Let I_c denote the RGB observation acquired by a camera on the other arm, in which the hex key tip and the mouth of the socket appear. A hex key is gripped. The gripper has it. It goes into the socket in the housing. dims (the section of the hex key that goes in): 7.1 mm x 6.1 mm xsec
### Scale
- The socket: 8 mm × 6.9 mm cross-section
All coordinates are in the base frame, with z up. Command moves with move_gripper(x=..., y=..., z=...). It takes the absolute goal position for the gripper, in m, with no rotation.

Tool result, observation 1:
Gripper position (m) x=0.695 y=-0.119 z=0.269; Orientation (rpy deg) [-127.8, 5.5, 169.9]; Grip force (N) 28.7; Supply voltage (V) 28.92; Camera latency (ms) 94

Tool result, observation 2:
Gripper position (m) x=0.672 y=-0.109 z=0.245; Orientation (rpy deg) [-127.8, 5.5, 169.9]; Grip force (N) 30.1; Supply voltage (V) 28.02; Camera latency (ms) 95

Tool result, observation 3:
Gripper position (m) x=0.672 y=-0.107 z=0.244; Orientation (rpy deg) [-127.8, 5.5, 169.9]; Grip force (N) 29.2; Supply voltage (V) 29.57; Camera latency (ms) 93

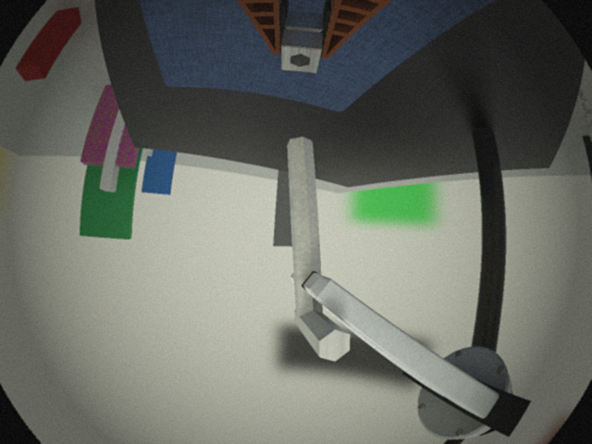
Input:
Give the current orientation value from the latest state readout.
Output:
[-127.8, 5.5, 169.9]
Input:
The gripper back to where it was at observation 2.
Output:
move_gripper(x=0.672, y=-0.109, z=0.245)
